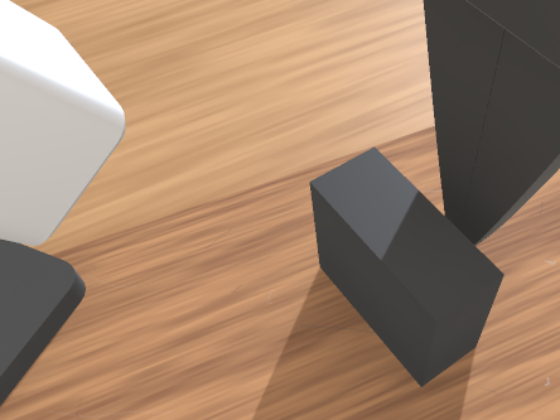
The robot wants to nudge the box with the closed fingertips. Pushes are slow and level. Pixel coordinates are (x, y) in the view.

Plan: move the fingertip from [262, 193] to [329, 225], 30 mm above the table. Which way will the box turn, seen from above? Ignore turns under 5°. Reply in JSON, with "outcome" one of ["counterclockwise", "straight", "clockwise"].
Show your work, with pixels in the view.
In the view, it goes mostly right.
The center of mass is at [398, 270]. Projected to the push's height, it's at [399, 259].
The push's line passes through the center of mass.
Pushing right, through the center of mass, slides it with almost no turn.
Answer: {"outcome": "straight"}
